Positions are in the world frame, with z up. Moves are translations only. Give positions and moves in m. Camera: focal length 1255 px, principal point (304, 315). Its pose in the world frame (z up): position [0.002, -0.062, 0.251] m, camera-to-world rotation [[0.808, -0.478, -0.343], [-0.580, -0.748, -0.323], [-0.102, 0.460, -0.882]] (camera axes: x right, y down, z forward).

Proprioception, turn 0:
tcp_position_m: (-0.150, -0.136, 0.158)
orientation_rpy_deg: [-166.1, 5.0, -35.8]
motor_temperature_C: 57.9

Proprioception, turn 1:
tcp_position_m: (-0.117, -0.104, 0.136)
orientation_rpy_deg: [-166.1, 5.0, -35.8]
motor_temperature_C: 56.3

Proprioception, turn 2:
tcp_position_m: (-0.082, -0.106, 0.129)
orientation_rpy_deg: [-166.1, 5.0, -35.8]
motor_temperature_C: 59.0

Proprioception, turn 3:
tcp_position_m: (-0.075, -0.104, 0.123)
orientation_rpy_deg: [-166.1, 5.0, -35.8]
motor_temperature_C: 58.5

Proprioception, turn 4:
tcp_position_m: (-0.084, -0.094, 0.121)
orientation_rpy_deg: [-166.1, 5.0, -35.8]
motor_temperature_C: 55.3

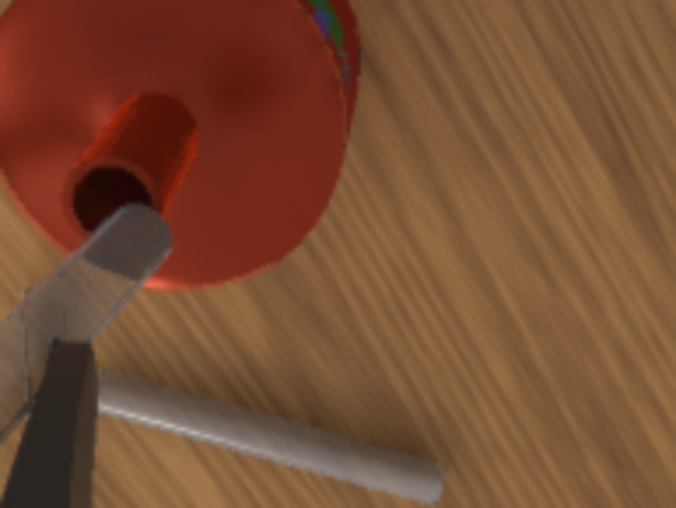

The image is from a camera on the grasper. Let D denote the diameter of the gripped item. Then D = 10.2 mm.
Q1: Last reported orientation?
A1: [-166.1, 5.0, -35.8]
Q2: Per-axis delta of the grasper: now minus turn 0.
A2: (0.066, 0.042, -0.037)
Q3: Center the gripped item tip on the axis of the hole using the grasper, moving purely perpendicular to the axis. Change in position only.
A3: (-0.001, 0.006, 0.000)
